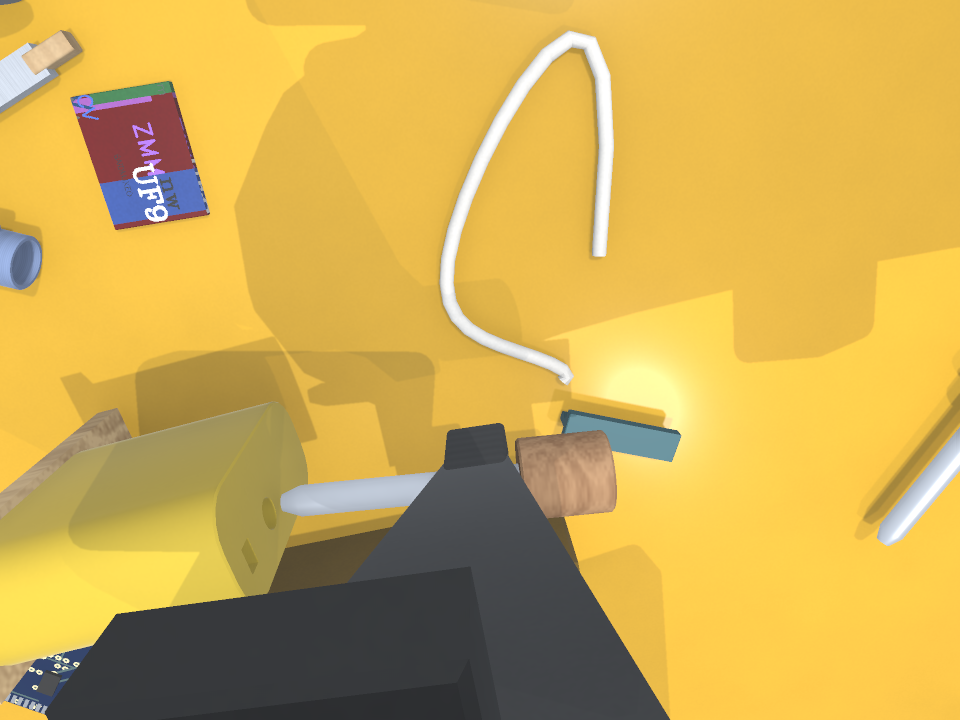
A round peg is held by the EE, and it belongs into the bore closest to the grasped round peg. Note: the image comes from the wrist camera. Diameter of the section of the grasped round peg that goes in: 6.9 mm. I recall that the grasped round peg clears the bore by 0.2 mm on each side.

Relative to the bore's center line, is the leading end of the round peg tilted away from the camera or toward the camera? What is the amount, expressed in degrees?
4 deg toward
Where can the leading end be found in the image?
(283, 502)
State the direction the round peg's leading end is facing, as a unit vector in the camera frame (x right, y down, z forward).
[-1.00, 0.10, -0.01]
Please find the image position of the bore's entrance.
(269, 513)
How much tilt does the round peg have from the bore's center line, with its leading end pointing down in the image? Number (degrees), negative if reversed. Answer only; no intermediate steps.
-8
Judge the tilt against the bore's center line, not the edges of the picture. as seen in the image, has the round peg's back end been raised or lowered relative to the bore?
it's been lowered.
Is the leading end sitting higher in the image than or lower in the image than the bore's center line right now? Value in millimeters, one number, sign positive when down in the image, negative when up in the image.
-1.6
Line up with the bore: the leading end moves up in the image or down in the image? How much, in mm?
1.6 mm down
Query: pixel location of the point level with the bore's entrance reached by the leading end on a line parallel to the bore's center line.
(272, 505)
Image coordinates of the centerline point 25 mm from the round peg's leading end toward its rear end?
(394, 491)
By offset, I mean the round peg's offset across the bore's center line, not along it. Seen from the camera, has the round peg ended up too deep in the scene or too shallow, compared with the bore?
Too deep
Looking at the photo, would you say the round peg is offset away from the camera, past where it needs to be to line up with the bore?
Yes
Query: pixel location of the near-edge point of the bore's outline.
(262, 515)
